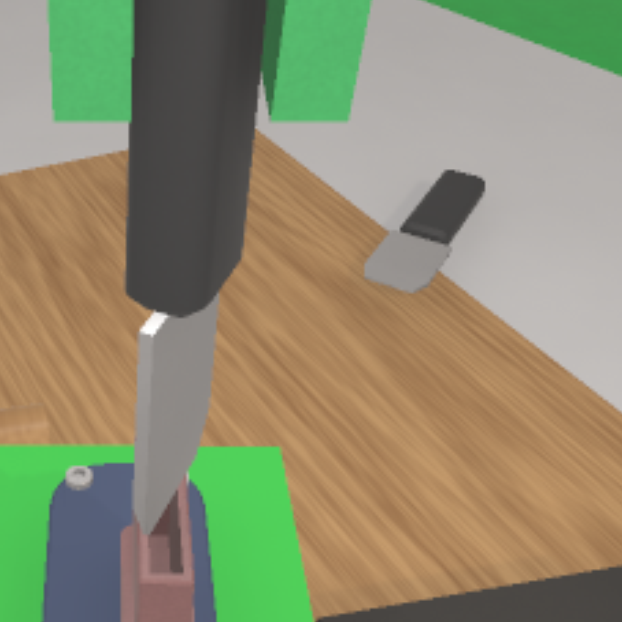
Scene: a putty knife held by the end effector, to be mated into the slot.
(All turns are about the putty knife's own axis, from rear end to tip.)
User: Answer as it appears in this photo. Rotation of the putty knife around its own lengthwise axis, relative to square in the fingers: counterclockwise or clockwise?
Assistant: Clockwise
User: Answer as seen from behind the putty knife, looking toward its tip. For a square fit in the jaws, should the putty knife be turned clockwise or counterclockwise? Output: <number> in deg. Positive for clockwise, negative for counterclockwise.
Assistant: -25
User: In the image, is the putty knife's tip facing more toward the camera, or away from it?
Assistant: Away
